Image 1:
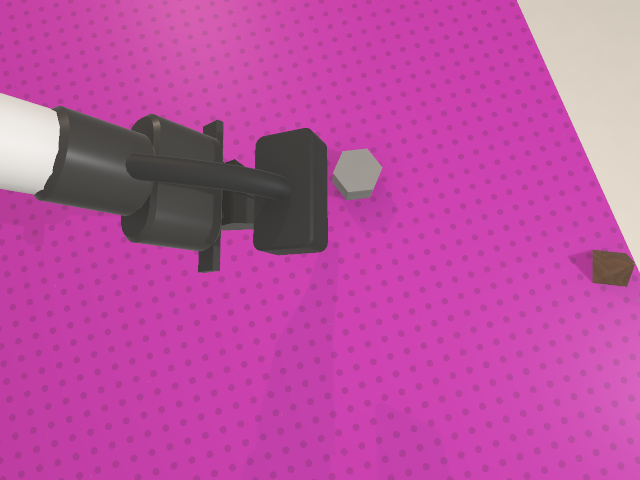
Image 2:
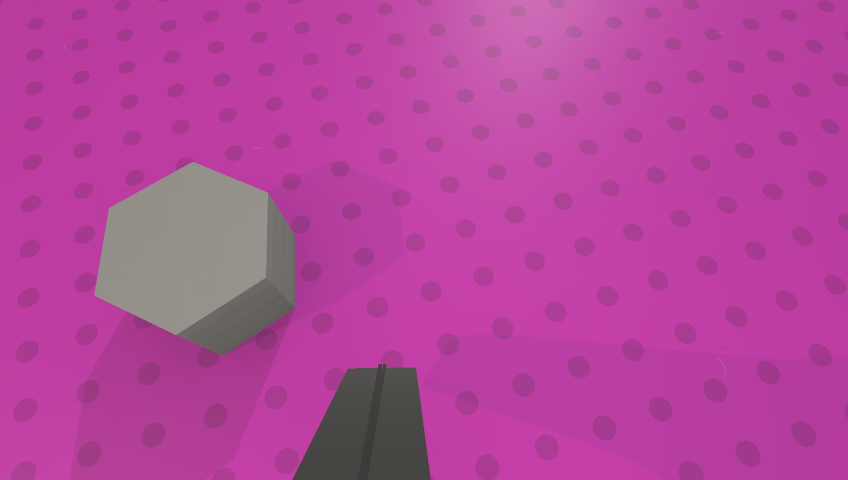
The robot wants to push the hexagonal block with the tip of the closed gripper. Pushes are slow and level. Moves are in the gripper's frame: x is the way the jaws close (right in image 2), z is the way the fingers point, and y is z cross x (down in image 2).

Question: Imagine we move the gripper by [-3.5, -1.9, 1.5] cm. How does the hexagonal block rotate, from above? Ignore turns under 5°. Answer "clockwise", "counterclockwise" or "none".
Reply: none
